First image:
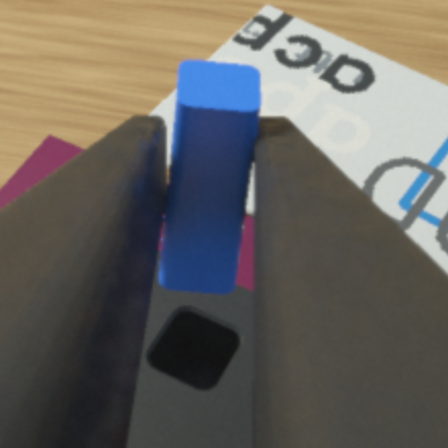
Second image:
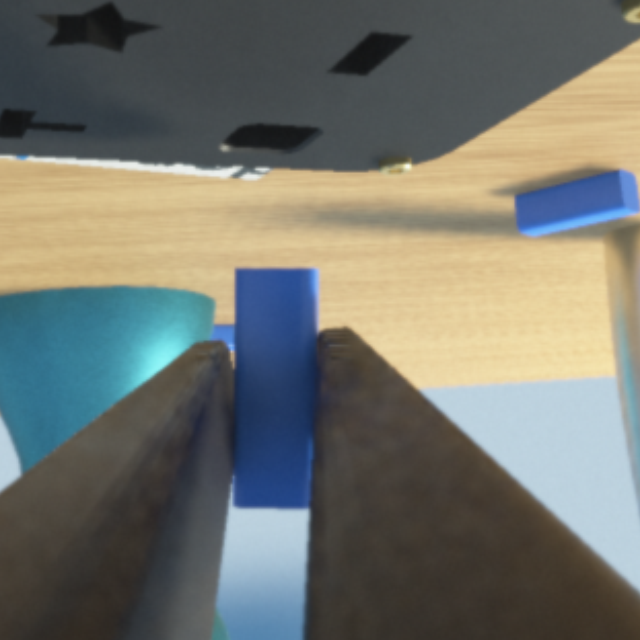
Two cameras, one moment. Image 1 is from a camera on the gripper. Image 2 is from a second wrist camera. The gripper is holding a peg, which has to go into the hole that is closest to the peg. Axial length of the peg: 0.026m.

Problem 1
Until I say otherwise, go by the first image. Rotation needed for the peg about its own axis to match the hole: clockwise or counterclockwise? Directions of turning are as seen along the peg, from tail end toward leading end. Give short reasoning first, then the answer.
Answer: Across its leading end, its midline runs from (160, 261) to (235, 268)
Matched to the hole, that would run from (165, 250) to (231, 279)
So it's rolled about 26° counterclockwise
=> Clockwise
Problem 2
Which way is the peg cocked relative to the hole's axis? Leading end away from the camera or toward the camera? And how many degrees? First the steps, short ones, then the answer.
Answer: Leading end at (198, 265)
20 mm back along its center line: (214, 129)
If it were straight, that would be at (197, 149)
The difference has a component of 22.4 px away from the camera
At about 6.69 px/mm, that's 22.4 / 6.69 = 3.3 mm
Its tail end leans asin(3.3 / 20) = 9° that way, so its leading end points toward the camera
=> 9 degrees toward
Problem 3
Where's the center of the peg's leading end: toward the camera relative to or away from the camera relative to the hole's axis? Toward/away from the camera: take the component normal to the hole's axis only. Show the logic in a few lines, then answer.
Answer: The first image: leading end at (198, 265), hole at (195, 347)
The second image: leading end at (277, 268), hole at (270, 139)
Let g be the gap along the axis, d the offset away from the first image's camera, and s the offset to the right in the first image
s ≈ 0.4 mm
In the first image it looks 9.3 mm out along the axis: 0.55 g + 0.83 d = 9.3
In the second image it looks 14.6 mm out along the axis: 0.95 g + 0.31 d + 0.04 s = 14.6
Solving: g = 14.9 mm, d = 1.3 mm
=> Away
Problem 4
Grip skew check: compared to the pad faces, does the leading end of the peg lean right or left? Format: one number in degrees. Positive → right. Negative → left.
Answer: -6
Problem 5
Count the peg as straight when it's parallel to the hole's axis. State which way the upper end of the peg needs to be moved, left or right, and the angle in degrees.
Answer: Left, 5 degrees
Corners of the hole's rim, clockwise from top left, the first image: (181, 304), (245, 333), (210, 392), (143, 360)
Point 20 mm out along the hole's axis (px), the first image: (194, 246)
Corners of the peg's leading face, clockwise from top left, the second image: (232, 267), (315, 268), (319, 269), (242, 269)
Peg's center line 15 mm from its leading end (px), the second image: (276, 402)
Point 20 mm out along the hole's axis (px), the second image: (282, 311)
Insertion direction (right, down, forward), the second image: [-0.07, -0.97, 0.24]
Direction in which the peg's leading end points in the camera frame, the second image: [0.00, -1.00, 0.06]
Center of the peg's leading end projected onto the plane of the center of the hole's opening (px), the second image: (268, 143)
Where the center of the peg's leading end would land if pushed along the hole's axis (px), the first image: (198, 337)
